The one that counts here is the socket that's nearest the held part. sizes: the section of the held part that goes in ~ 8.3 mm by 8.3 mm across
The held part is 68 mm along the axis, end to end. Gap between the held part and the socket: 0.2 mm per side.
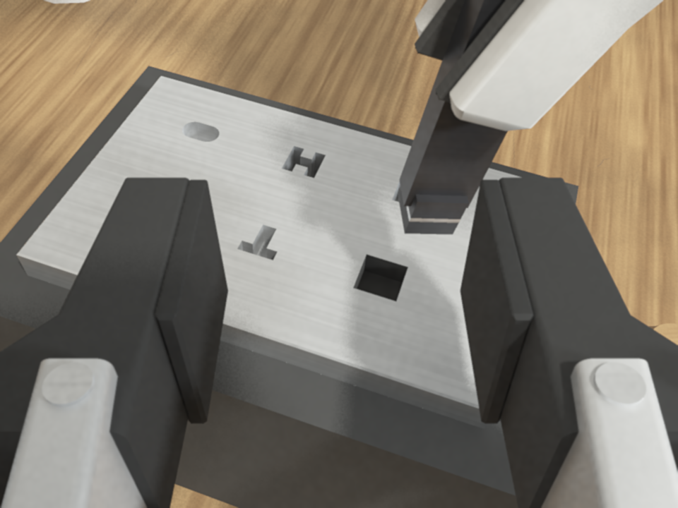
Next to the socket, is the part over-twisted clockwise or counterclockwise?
counterclockwise
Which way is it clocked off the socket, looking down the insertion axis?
Counterclockwise
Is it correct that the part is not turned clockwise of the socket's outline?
Yes
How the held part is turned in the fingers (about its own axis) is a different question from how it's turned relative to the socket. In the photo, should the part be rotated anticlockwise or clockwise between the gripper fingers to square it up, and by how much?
It should be rotated 9° anticlockwise between the fingers.
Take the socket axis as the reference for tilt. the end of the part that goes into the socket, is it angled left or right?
left
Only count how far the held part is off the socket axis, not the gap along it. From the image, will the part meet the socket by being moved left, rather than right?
Yes
